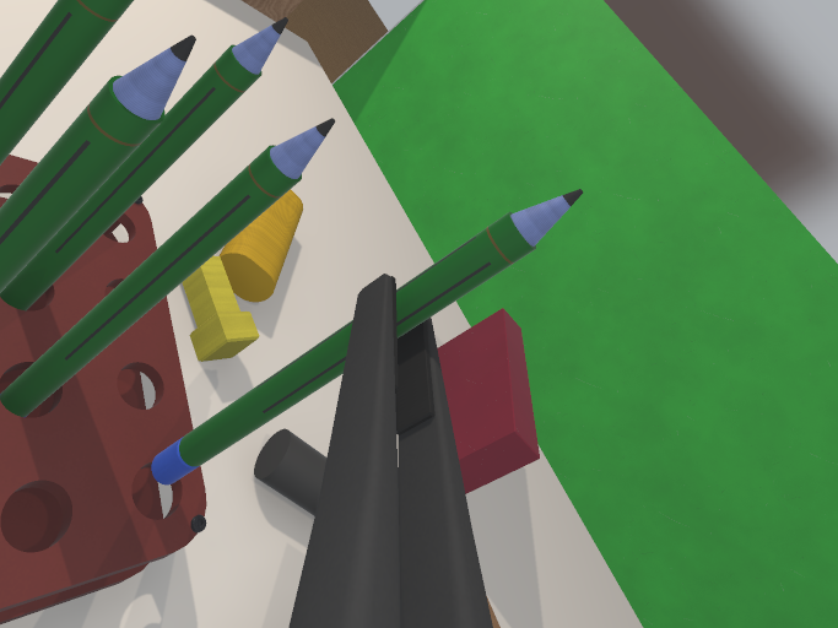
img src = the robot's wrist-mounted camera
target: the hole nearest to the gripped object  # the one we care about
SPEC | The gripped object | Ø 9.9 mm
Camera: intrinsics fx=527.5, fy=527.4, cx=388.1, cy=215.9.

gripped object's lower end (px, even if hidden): [164, 469]
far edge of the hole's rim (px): [178, 475]
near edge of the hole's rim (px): [135, 505]
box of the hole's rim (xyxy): [131, 461, 182, 519]
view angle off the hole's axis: 37°
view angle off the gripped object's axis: 38°
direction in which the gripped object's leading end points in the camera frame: [-0.75, 0.57, 0.35]
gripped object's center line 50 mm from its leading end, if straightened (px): [273, 396]
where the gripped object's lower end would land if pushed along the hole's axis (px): [152, 477]
